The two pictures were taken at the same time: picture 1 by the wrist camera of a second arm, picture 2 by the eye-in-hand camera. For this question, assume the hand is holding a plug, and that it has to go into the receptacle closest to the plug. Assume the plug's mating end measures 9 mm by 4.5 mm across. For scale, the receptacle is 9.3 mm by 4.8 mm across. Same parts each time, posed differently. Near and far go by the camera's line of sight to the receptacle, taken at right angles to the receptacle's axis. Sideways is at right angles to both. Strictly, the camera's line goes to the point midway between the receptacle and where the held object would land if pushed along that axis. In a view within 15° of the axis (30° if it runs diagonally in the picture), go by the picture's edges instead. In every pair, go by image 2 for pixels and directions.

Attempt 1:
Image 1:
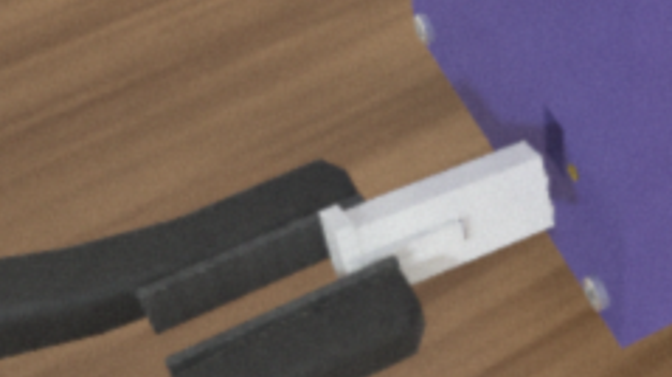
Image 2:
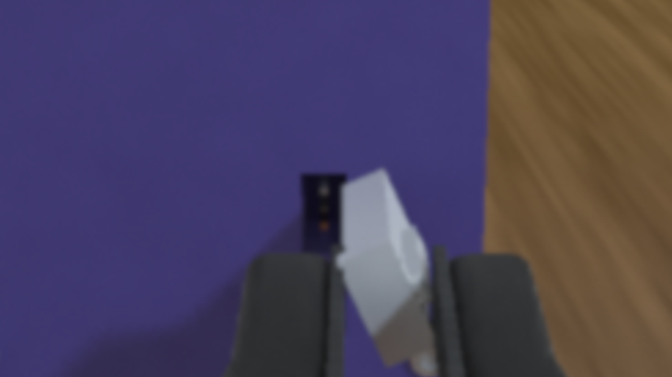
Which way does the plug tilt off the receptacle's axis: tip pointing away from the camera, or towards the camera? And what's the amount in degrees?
away, 3°
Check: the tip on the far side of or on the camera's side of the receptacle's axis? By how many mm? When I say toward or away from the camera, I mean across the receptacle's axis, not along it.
camera's side, 1.8 mm
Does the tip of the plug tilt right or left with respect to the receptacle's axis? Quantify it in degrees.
0°
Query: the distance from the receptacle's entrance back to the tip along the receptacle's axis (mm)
4.7 mm

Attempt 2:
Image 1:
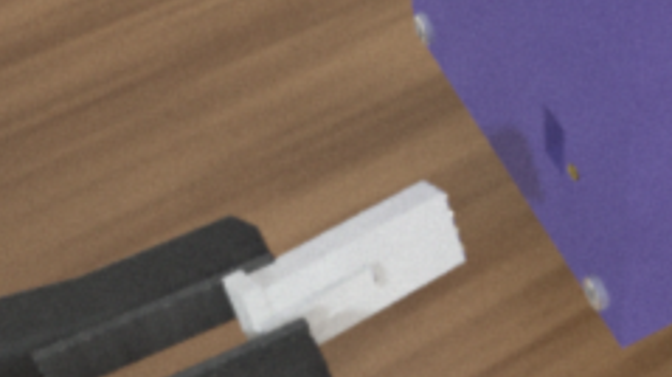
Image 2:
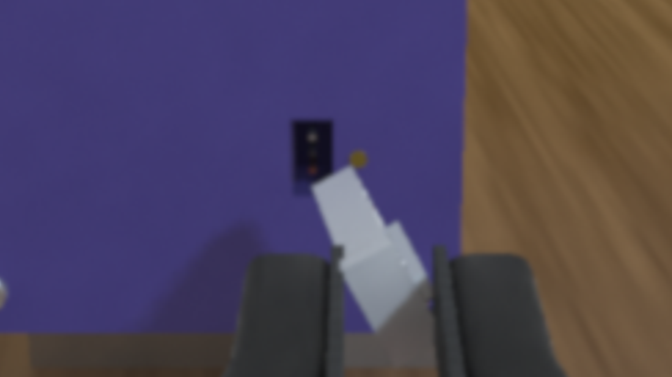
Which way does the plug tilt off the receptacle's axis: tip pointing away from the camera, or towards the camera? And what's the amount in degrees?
away, 4°
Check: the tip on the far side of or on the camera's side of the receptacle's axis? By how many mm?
camera's side, 0.6 mm
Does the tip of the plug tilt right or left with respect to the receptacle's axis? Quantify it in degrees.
left, 9°
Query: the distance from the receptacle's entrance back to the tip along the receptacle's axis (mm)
15.8 mm

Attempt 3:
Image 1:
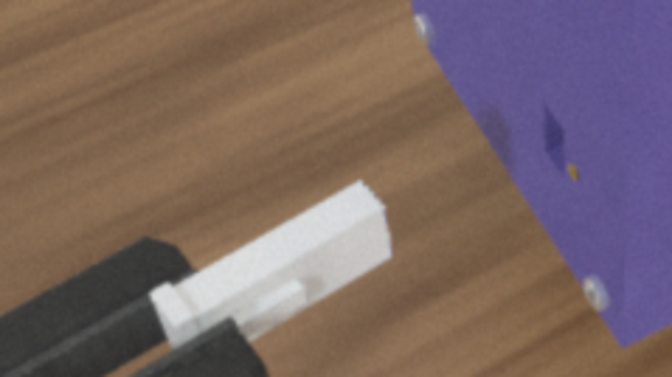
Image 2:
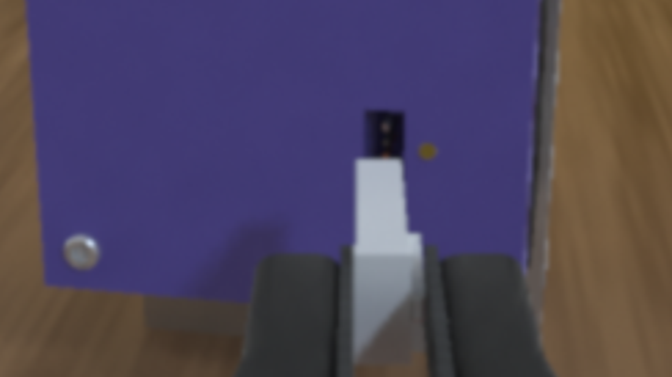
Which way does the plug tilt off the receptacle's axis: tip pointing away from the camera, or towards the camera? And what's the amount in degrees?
away, 3°
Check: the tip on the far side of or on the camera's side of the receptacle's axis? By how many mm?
camera's side, 3.9 mm
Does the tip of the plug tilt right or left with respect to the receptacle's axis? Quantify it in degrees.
left, 9°
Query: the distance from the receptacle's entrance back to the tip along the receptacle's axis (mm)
22.8 mm

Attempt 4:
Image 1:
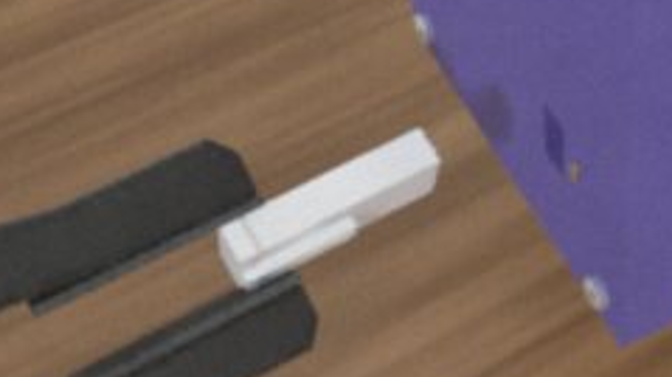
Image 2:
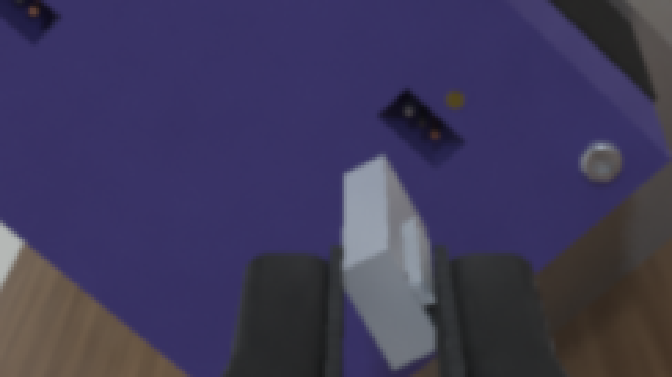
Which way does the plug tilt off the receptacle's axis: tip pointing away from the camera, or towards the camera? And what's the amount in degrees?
away, 4°
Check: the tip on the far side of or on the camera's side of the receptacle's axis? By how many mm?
far side, 1.8 mm
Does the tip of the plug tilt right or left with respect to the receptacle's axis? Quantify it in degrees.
left, 3°
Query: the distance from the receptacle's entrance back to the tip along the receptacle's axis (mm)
14.2 mm

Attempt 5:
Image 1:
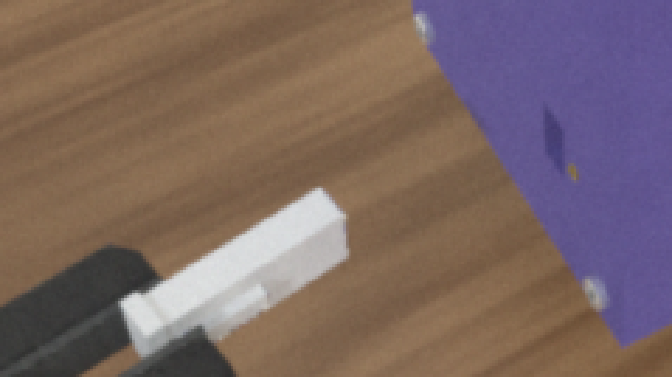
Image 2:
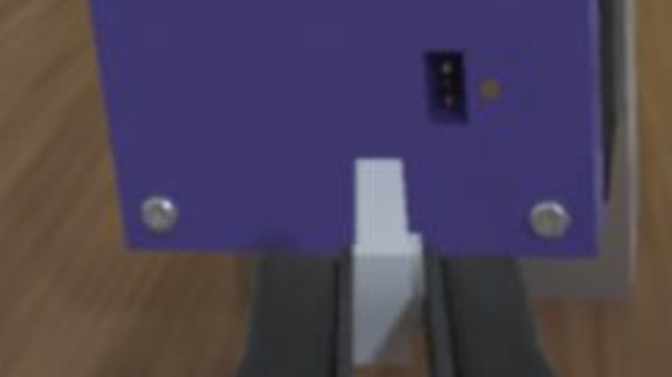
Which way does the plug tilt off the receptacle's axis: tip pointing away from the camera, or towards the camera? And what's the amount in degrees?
away, 7°
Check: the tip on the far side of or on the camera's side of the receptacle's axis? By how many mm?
far side, 3.5 mm
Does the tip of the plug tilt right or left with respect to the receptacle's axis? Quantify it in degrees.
left, 10°
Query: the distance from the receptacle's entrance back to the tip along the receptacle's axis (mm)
26.0 mm
